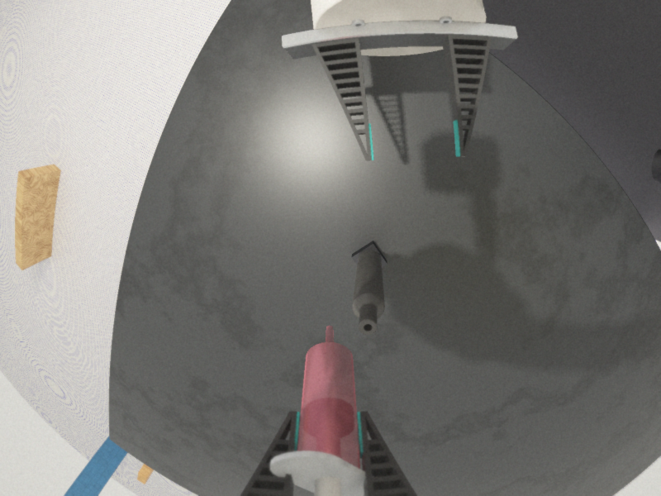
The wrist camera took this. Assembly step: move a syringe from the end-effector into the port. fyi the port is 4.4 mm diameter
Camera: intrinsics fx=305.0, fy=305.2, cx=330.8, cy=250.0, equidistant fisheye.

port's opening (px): [367, 327]
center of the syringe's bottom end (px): [329, 328]
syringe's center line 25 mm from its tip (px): [329, 372]
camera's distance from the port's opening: 15.7 cm
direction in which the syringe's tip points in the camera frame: [0.00, -0.43, 0.90]
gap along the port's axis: 24.3 mm
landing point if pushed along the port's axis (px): [336, 300]

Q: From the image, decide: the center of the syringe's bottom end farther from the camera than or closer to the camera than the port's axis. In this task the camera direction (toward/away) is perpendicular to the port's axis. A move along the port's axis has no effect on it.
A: closer

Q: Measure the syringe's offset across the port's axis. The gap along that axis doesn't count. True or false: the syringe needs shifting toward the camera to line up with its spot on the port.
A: False

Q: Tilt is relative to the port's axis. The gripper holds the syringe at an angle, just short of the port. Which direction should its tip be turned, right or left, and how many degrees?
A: Right, 7 degrees

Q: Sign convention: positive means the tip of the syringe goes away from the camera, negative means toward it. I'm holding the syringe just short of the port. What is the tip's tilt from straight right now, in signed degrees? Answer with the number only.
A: -6

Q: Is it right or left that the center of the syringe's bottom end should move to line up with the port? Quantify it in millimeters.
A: 17.5 mm right

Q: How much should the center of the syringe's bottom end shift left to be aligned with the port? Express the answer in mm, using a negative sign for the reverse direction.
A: -17.5
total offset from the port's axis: 22.0 mm
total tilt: 9°
